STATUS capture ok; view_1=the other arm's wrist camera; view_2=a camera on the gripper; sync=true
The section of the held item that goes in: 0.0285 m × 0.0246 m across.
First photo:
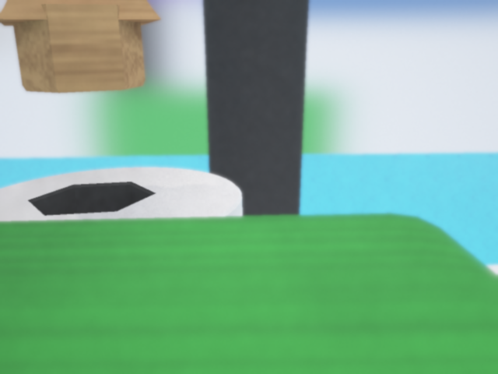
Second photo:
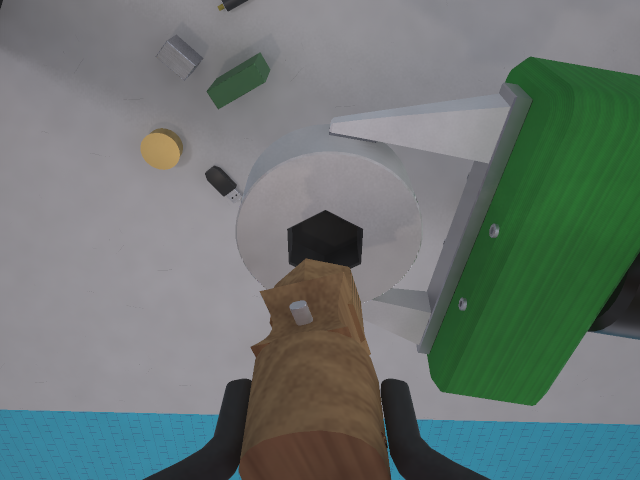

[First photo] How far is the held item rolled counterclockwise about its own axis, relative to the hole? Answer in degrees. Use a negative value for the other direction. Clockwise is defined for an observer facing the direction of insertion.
16
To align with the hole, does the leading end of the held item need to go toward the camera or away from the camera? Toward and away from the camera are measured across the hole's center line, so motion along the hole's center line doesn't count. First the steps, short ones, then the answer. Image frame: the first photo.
The first photo: tip at [87, 88], hole at [92, 196]
The second photo: tip at [318, 291], hole at [325, 246]
Let g be the gap along the axis, d the offset away from the first photo's camera, and s the offset to the right in the first photo
s ≈ 1.6 mm
In the first photo it looks 26.2 mm out along the axis: 0.97 g + 0.26 d = 26.2
In the second photo it looks -2.4 mm across the axis (right is positive): -0.98 d - 0.19 s = -2.4
Solving: g = 26.4 mm, d = 2.1 mm
So: Toward
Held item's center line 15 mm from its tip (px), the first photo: [79, 23]
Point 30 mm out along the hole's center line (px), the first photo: [78, 74]
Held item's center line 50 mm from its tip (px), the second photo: [317, 430]
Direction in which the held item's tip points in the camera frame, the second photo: [0.00, -0.56, 0.83]
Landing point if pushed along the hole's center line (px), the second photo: [318, 244]
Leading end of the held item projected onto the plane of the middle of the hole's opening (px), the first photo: [99, 193]
